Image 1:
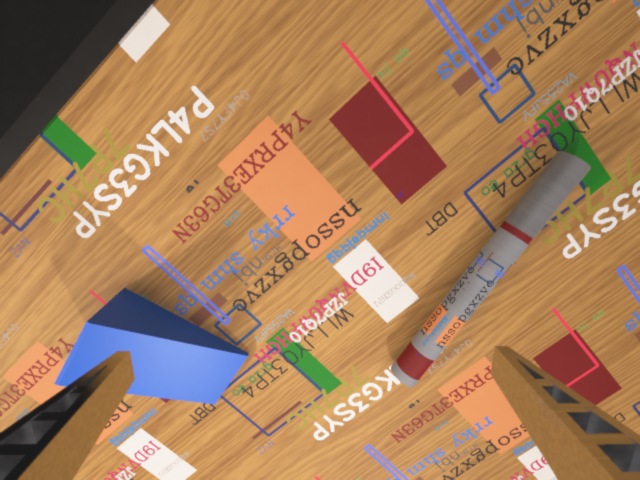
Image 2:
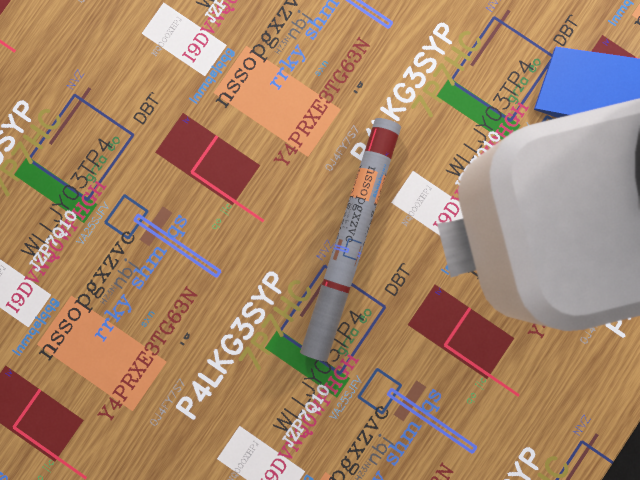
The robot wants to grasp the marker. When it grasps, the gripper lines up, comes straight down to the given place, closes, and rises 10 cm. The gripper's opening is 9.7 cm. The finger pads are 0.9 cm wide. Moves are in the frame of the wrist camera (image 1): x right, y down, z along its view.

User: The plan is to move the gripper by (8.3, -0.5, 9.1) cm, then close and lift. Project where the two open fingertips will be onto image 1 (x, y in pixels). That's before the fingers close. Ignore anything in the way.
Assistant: (384, 296) and (573, 294)

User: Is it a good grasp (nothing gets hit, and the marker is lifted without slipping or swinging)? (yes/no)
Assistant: no
